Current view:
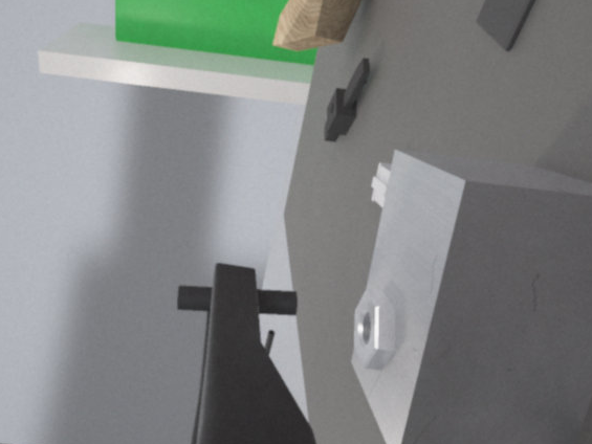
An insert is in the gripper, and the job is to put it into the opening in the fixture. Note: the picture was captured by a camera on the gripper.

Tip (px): (295, 303)
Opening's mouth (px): (364, 327)
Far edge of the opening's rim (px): (359, 327)
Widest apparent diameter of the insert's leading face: 25 px
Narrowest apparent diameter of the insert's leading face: 4 px
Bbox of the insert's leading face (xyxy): [293, 291, 297, 315]
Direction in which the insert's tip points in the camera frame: [1.00, 0.05, 0.01]
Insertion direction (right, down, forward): [0.99, 0.11, 0.03]
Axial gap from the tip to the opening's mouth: 9 mm
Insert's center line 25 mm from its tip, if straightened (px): (197, 292)
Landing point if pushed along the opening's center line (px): (331, 307)
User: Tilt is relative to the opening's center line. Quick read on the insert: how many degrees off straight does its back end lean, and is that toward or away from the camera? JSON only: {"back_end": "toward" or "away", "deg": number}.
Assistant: {"back_end": "away", "deg": 2.0}
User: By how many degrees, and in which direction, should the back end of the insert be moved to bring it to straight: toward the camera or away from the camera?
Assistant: 2.0°, toward the camera
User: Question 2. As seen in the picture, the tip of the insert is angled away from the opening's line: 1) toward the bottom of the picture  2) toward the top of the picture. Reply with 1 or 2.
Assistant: 2
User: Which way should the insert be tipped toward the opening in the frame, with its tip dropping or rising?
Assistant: dropping
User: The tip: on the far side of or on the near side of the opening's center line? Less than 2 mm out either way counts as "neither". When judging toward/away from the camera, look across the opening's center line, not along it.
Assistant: Far side
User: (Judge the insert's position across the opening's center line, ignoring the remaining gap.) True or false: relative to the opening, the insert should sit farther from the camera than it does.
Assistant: False
